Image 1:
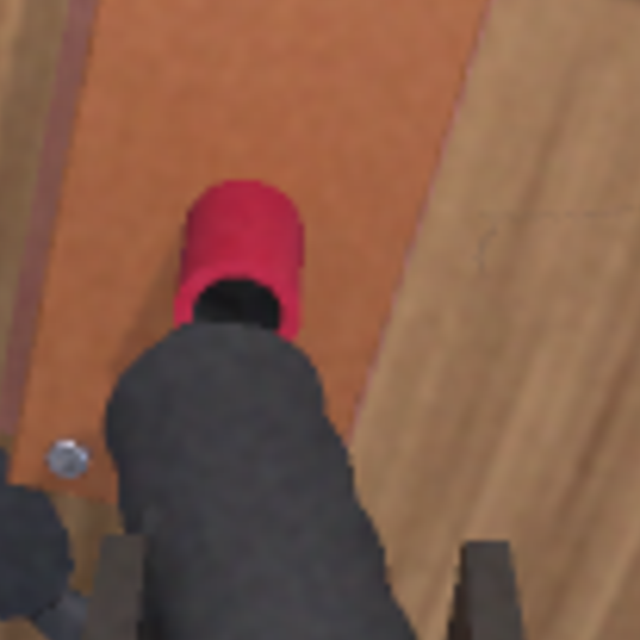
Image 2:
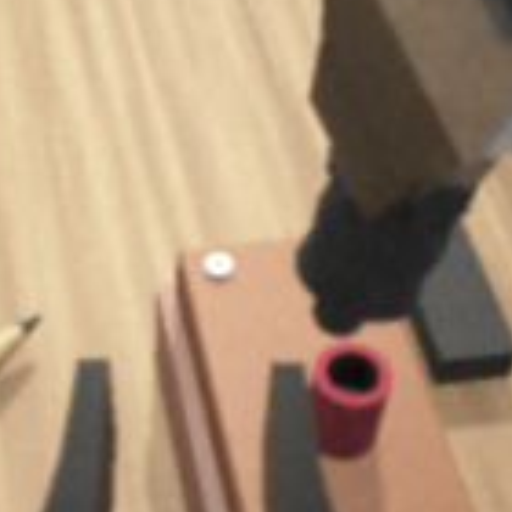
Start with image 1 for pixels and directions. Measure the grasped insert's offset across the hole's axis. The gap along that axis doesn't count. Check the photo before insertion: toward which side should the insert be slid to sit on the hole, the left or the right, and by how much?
The right, 2.9 mm

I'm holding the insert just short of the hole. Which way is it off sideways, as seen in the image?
Left.

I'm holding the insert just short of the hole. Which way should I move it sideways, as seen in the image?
Right.

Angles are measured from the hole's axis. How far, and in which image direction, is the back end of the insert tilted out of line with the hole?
13° to the right

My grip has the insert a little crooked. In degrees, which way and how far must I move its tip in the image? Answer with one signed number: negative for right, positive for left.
-13°

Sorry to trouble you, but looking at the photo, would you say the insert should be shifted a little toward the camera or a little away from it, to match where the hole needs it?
away

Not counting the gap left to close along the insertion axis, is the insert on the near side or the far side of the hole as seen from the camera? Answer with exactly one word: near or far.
near

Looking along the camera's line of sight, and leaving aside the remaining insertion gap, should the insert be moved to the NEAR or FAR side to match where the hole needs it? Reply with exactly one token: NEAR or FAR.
FAR
